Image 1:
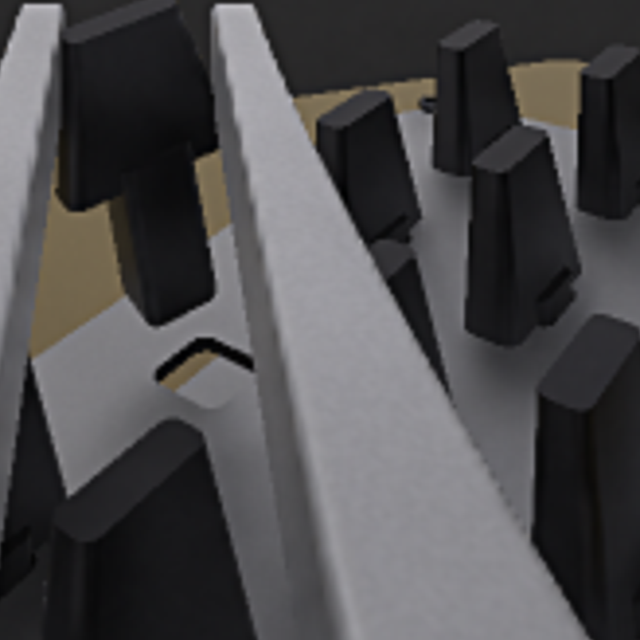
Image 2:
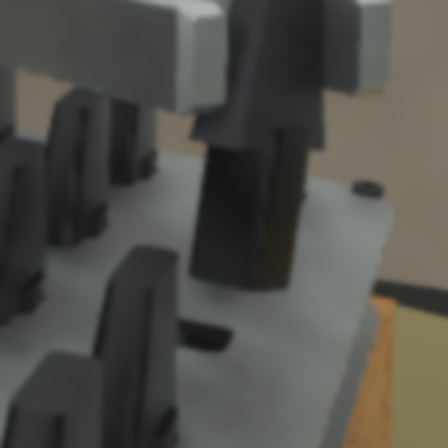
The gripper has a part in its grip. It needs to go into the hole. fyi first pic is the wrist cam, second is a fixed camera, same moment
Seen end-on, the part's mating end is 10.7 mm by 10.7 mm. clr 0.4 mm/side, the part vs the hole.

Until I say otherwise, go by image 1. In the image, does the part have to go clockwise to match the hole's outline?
No.

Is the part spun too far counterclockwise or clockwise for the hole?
Clockwise

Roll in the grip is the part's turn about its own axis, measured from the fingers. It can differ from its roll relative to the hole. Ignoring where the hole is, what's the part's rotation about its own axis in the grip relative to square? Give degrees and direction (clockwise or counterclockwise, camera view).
25° counterclockwise

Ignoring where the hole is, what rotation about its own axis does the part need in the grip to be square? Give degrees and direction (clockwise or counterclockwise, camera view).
25° clockwise

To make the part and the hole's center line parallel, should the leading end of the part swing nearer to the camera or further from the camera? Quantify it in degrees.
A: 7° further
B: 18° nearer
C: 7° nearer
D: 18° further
C

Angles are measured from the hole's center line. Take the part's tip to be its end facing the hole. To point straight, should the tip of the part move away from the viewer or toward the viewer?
toward

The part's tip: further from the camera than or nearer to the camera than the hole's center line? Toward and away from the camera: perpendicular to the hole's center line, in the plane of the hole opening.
Further

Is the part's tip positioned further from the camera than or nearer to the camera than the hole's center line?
Further

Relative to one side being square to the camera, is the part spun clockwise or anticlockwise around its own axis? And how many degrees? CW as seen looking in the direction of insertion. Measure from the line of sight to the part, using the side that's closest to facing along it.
Anticlockwise, 19°

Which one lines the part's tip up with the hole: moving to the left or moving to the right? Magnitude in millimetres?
Right, 4 mm

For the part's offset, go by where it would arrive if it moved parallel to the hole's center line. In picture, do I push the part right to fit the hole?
Yes

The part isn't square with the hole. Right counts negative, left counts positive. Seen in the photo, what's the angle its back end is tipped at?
6°

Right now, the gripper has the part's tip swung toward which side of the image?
Right
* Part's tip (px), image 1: (170, 291)
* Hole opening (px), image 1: (207, 370)
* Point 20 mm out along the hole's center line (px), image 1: (196, 212)
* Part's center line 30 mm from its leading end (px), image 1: (130, 78)
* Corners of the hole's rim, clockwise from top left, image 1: (146, 376), (202, 332), (269, 364), (213, 413)
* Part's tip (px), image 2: (238, 283)
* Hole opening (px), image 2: (186, 333)
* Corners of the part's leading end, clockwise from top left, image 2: (184, 276), (224, 273), (291, 289), (252, 293)
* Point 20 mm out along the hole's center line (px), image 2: (205, 187)
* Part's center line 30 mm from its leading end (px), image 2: (271, 54)
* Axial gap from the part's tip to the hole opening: 8 mm
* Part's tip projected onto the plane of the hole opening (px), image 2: (230, 341)
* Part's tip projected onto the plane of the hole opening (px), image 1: (174, 353)
